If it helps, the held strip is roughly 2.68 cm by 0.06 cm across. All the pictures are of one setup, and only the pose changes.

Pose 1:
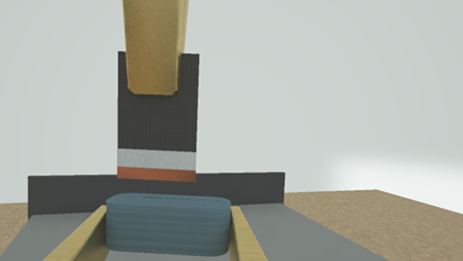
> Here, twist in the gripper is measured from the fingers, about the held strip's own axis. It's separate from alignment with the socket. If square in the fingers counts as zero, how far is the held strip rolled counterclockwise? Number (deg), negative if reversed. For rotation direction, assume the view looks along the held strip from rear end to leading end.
0

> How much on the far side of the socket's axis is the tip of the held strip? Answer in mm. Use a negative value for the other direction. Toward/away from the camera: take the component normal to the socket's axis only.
-7

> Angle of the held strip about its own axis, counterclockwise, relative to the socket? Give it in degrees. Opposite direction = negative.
-1

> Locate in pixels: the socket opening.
[181, 198]

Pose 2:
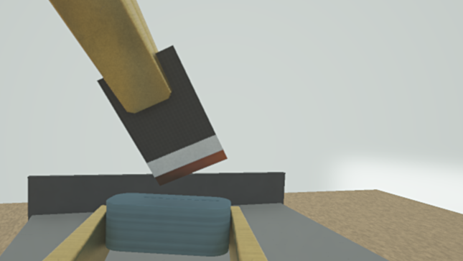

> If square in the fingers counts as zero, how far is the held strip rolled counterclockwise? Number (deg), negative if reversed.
0

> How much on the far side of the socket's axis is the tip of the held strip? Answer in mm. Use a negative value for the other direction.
-2

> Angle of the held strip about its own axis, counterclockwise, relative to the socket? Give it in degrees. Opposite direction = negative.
0

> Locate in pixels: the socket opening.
[181, 198]

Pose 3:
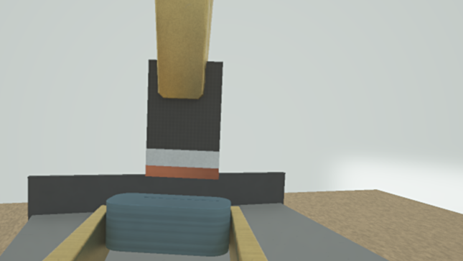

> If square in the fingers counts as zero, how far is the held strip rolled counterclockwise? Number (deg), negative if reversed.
0

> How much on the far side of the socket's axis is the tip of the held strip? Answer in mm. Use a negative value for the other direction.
0

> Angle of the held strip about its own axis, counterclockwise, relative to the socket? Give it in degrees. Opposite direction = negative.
0

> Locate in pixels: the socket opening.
[181, 198]

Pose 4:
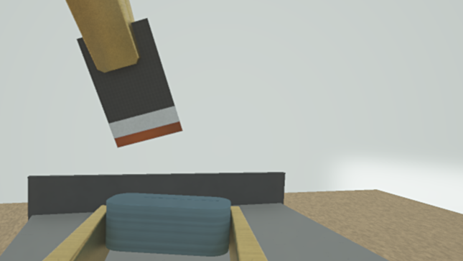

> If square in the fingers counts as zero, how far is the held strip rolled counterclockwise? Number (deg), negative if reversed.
0

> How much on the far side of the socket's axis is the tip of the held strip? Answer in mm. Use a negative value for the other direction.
11

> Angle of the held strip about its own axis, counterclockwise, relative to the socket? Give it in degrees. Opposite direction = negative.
0

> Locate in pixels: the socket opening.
[181, 198]
